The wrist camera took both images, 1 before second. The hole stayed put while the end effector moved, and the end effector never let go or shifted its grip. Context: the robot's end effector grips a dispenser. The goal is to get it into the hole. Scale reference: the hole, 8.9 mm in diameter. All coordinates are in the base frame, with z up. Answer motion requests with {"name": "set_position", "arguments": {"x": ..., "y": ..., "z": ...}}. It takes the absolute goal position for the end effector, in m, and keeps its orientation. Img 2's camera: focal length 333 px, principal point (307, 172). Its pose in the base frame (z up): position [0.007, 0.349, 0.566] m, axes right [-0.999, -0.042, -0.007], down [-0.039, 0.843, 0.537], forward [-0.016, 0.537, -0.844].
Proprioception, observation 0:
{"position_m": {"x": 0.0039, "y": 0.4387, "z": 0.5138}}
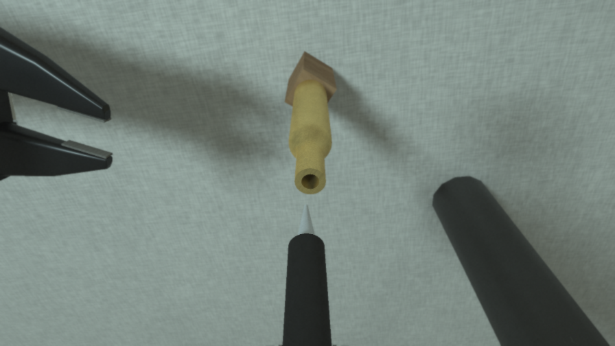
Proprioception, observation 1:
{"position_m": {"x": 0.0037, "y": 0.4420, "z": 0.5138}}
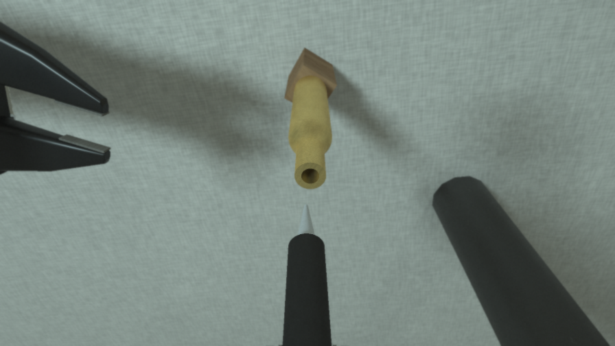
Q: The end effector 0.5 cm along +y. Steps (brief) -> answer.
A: Now at {"x": 0.0037, "y": 0.4420, "z": 0.5138}
Move by {"x": 0.0000, "y": 0.0050, "z": 0.0000}
x: 0.0037 + 0.0000 = 0.0037
y: 0.4420 + 0.0050 = 0.4470
z: 0.5138 + 0.0000 = 0.5138
Final answer: {"name": "set_position", "arguments": {"x": 0.0037, "y": 0.4470, "z": 0.5138}}
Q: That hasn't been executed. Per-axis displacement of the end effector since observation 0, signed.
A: {"x": -0.0002, "y": 0.0033, "z": 0.0000}
